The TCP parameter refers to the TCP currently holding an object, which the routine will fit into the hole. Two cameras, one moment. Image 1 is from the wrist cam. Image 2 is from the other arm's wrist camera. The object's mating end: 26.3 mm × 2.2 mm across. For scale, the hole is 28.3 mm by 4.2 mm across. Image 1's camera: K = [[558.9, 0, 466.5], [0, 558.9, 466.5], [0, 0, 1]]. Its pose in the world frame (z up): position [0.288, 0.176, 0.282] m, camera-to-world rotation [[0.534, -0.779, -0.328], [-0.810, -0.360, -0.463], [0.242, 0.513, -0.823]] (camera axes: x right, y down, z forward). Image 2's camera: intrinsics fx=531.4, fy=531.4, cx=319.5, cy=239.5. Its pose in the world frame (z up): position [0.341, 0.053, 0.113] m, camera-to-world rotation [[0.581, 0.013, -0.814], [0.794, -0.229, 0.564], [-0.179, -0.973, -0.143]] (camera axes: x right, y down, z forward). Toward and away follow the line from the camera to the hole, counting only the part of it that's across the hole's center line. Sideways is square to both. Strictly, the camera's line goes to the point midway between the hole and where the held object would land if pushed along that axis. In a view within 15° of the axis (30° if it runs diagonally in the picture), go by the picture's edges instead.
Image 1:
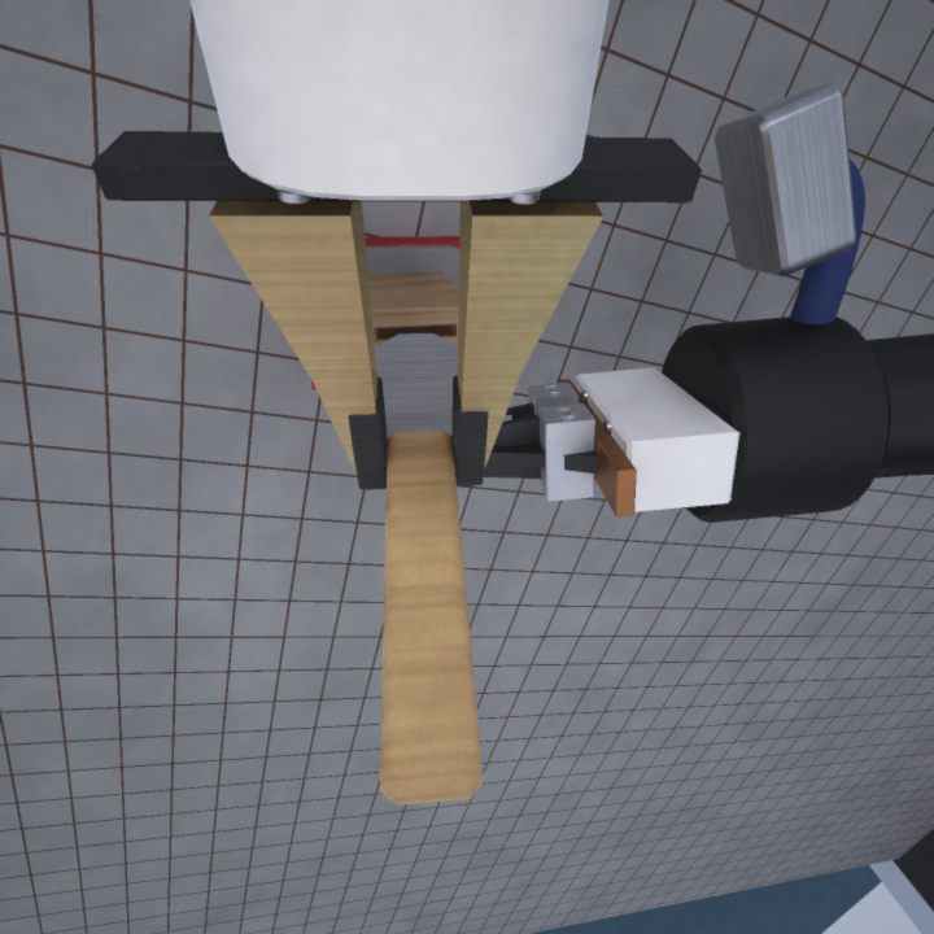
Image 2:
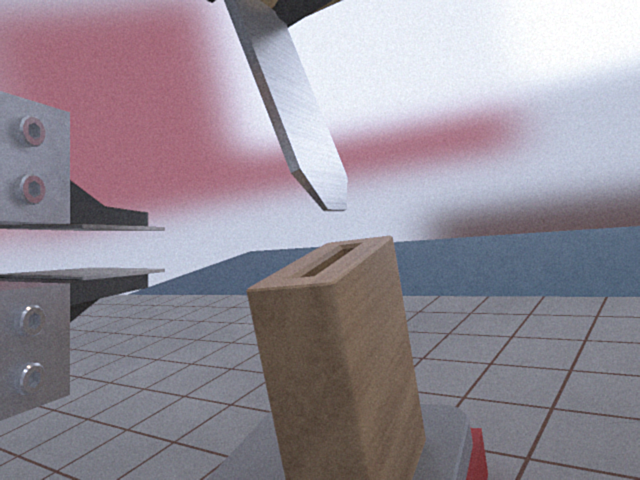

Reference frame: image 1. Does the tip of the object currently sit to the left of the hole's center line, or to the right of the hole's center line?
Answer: left
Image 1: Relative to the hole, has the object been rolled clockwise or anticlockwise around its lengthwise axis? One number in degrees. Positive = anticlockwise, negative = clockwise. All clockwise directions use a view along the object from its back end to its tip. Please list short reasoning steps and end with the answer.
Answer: Across its tip, its midline runs from (399, 335) to (433, 334)
Matched to the hole, that would run from (399, 334) to (433, 335)
So it's rolled about 2° anticlockwise
Final answer: 2
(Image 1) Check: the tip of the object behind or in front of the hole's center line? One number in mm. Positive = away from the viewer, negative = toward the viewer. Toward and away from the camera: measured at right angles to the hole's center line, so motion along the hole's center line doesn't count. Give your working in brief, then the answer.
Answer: Image 1: tip at (416, 335), hole at (417, 333)
Image 2: tip at (335, 210), hole at (328, 258)
Let g be the gap along the axis, d the offset away from image 1's camera, and s the offset to the right in image 1
s ≈ -0.8 mm
In image 1 it looks 0.3 mm out along the axis: 0.35 g + 0.94 d + 0.01 s = 0.3
In image 2 it looks 9.6 mm out along the axis: 0.98 g - 0.01 d - 0.18 s = 9.6
Solving: g = 9.6 mm, d = -3.3 mm
Final answer: -3.3
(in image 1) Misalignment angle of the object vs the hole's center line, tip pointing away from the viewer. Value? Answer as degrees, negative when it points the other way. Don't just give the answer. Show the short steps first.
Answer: Tip at (416, 335)
50 mm back along its center line: (419, 440)
If it were straight, that would be at (448, 396)
The difference has a component of 29.2 px away from the viewer
At about 3.33 px/mm, that's 29.2 / 3.33 = 8.8 mm
Its back end leans asin(8.8 / 50) = 10° that way, so its tip points toward the viewer
Final answer: -10
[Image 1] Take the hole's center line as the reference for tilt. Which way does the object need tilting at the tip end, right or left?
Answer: Left
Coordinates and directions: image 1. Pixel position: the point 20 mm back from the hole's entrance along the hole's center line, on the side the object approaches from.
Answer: (428, 352)
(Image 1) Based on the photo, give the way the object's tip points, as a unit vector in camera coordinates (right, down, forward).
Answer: [-0.08, -0.73, 0.68]
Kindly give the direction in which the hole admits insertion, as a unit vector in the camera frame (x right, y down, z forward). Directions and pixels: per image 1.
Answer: [-0.24, -0.51, 0.82]
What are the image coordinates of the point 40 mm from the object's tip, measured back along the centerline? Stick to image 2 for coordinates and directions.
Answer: (268, 39)
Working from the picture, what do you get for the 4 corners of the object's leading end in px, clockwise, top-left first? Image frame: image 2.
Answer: (323, 211), (328, 209), (347, 209), (342, 211)
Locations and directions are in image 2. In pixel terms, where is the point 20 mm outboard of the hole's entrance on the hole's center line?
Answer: (311, 163)
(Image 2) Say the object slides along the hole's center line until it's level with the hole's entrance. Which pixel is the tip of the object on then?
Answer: (343, 254)
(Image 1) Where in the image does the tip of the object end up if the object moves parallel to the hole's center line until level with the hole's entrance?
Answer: (411, 326)
